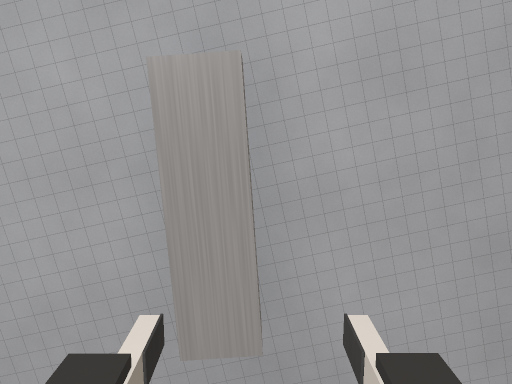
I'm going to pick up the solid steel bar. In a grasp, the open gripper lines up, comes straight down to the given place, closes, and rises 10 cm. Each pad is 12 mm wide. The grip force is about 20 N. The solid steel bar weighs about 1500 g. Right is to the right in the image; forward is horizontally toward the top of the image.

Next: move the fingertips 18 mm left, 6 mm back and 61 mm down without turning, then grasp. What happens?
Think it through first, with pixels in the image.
Open fingertips: (155, 278) and (281, 278)
Their height above the table: 22 mm
Way in: clear.
The fingers overlap it by 9 mm from their tips.
Width at the pads: 41 mm
Once gripped, the pads press on it about 5° from head-on.
Weight: about 1500 g
Center of mass: (211, 208), 34 mm horizontally from the middle of where it's gripped
That's more twist than the pads can resist.
Answer: It swings in the fingers, since they grip too far from its center of mass.
